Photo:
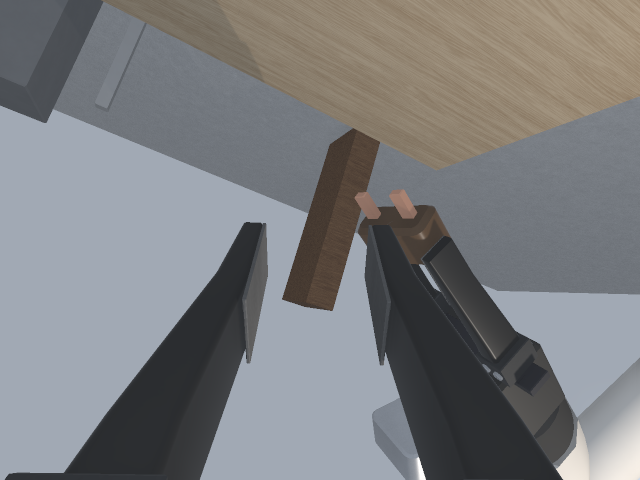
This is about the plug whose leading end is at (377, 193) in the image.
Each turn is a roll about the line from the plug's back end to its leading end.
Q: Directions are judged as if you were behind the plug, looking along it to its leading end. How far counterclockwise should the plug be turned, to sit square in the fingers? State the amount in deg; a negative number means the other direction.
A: 19
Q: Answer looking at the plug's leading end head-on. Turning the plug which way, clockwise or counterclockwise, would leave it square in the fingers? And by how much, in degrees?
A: 19° clockwise
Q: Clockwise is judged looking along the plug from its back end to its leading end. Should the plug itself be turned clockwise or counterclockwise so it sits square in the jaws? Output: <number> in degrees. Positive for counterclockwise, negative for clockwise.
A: 19
